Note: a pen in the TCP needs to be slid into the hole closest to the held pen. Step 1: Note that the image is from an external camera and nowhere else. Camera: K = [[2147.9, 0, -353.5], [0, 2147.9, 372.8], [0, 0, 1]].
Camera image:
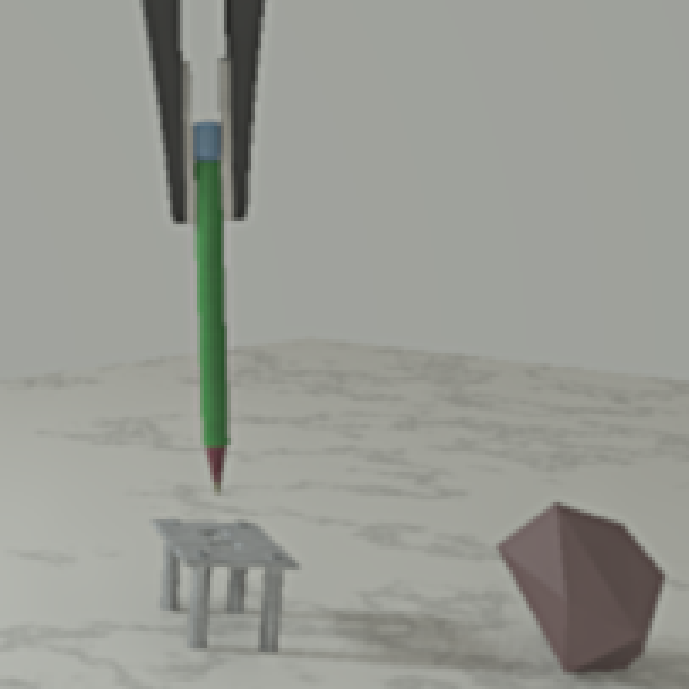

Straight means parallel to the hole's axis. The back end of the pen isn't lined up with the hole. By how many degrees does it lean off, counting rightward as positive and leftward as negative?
-5°
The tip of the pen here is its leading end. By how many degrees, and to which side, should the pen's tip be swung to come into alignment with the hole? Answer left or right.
5 degrees, left
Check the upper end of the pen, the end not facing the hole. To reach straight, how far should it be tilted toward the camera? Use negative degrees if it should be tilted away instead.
-4°
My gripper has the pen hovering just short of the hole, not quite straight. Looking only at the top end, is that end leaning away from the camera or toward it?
Toward the camera.
